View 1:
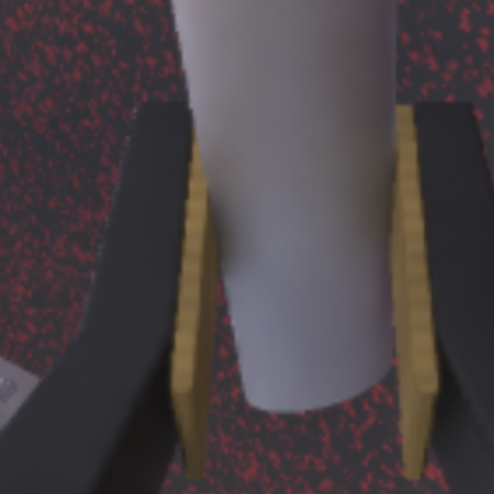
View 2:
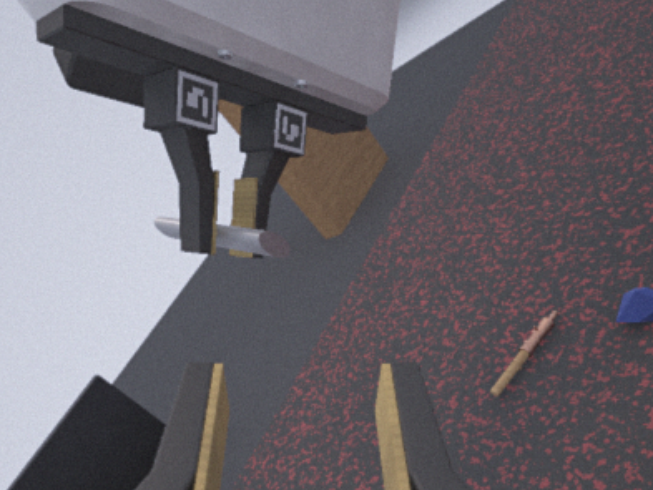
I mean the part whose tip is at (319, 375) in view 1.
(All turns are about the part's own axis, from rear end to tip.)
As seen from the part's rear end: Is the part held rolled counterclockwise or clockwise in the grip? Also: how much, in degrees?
counterclockwise, 16°
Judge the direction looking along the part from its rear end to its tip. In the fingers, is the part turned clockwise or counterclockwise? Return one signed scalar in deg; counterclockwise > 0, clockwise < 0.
16
